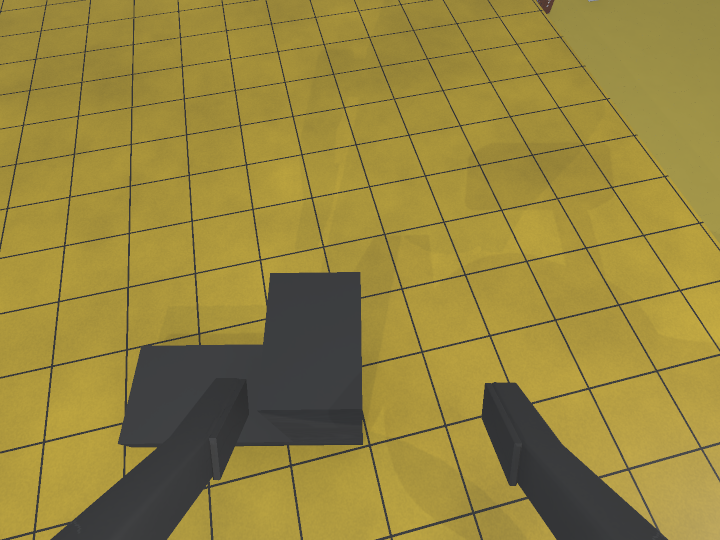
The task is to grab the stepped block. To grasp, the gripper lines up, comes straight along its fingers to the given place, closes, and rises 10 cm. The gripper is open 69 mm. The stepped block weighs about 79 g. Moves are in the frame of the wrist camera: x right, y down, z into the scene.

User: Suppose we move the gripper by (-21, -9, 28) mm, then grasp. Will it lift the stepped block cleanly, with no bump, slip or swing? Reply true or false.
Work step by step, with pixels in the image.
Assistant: Open fingertips: (211, 347) and (402, 350)
Their height above the table: 25 mm
Way in: clear.
The fingers overlap it by 48 mm from their tips.
Width at the pads: 24 mm
Once gripped, the pads press on it head-on.
Weight: about 79 g
Center of mass: (289, 379)
The pads can hold that.
Answer: true

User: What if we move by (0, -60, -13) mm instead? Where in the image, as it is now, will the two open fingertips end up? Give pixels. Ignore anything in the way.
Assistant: (235, 183) and (497, 185)

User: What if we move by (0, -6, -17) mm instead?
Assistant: (230, 392) and (501, 396)

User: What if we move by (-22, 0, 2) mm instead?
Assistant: (176, 394) and (407, 398)
